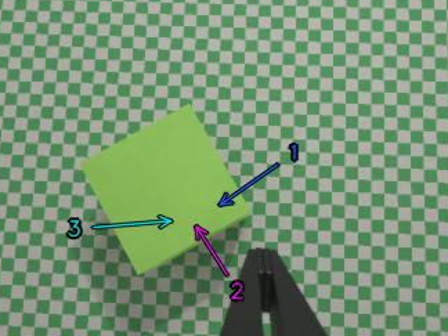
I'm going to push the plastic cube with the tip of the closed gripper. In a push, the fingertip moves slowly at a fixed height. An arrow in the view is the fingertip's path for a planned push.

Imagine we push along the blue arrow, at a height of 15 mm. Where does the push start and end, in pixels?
From (277, 164) to (220, 204)

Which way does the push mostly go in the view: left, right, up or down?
left

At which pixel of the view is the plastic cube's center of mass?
(173, 194)

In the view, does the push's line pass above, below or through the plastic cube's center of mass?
Below it

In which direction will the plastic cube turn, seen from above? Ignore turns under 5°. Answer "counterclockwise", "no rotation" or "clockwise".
clockwise
